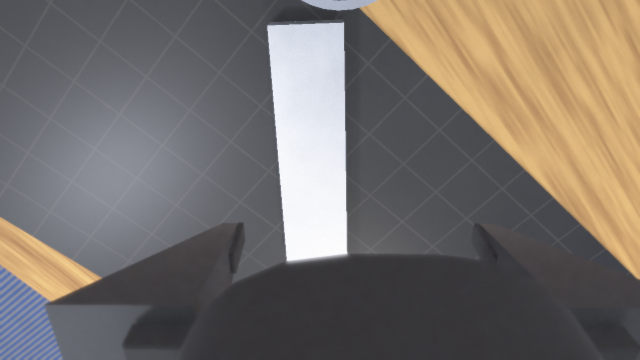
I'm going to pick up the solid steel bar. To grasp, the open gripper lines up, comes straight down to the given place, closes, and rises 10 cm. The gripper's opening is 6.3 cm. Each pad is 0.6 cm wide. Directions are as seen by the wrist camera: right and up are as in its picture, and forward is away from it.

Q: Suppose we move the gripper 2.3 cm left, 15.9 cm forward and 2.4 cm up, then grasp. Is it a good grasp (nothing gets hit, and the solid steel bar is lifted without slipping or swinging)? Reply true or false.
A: true

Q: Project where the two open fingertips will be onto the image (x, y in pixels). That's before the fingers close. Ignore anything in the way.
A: (250, 163) and (350, 164)

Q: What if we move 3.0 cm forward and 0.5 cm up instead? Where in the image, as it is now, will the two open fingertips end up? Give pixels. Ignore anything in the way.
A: (259, 205) and (442, 206)

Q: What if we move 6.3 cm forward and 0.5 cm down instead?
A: (269, 225) and (421, 225)

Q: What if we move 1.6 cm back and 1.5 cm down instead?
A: (233, 302) and (494, 303)

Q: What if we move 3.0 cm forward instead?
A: (259, 221) and (442, 222)
